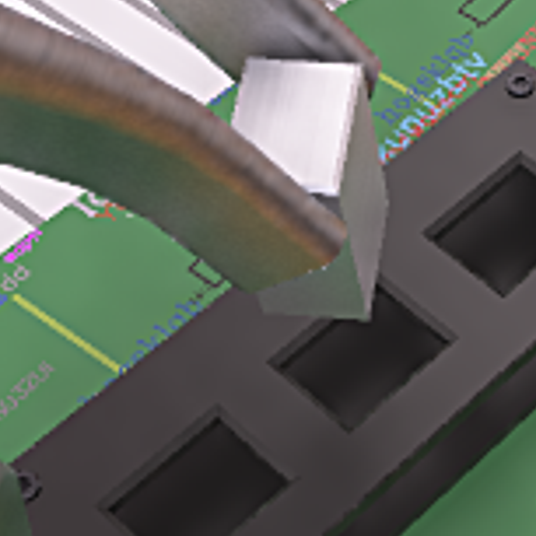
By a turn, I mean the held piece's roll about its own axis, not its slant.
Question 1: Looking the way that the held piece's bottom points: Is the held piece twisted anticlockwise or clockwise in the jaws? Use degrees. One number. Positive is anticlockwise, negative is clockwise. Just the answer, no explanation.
0
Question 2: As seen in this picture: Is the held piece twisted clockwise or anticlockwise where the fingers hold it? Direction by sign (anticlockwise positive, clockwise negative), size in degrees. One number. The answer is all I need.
0
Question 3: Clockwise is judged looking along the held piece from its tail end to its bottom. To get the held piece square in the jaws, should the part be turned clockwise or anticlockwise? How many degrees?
0°
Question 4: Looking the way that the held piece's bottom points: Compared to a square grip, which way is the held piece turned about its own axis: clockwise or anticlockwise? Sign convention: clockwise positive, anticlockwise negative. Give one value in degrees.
0
